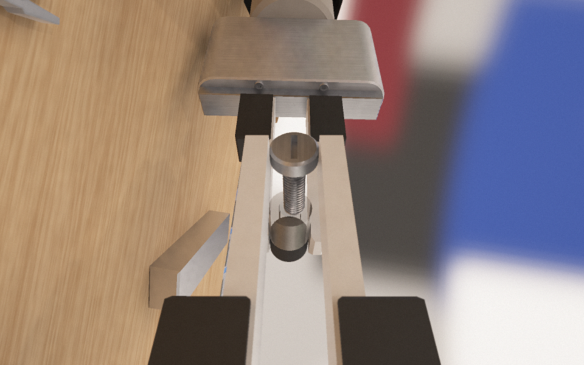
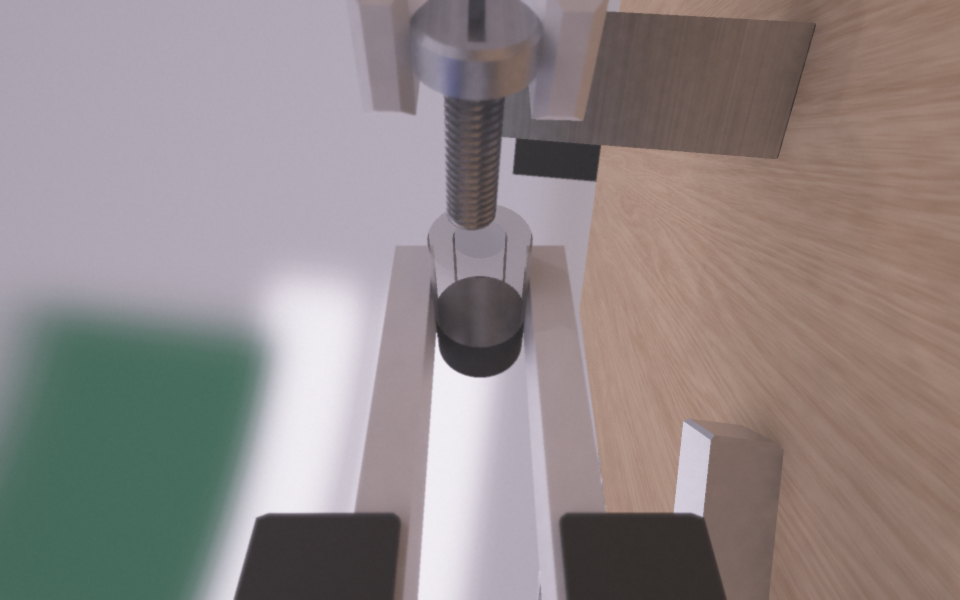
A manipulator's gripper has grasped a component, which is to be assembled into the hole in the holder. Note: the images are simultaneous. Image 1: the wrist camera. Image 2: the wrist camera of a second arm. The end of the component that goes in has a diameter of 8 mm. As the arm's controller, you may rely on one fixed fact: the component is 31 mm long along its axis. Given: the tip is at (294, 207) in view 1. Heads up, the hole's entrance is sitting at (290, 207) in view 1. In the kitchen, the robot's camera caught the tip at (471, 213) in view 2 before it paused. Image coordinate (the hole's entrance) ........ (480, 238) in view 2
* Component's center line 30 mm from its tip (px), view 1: (294, 147)
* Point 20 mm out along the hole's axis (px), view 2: (480, 129)
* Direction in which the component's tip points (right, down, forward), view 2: [-0.03, 0.60, 0.80]
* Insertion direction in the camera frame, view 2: [0.00, 0.62, 0.78]
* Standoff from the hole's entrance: 3.3 mm
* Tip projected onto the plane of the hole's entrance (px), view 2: (471, 228)
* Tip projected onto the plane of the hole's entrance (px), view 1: (293, 212)

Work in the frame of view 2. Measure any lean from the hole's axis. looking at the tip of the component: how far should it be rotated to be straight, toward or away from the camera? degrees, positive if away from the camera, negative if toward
-2°

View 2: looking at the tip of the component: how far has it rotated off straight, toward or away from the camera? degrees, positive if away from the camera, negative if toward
+2°

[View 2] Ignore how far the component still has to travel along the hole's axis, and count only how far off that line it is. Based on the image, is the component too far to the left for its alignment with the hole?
Yes

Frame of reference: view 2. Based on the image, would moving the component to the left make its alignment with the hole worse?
Yes

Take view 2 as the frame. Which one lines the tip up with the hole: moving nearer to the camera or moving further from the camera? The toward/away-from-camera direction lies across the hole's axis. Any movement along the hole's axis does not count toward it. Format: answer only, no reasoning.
Nearer

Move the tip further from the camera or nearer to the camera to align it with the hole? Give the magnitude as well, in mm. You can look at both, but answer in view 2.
Nearer, 2.1 mm

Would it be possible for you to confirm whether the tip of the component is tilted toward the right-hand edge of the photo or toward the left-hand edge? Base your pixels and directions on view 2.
It is tilted toward the left-hand edge.

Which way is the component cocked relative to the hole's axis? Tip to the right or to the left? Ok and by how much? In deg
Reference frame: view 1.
Right, 2°

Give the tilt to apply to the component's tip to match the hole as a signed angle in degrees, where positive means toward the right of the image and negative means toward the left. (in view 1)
-2°
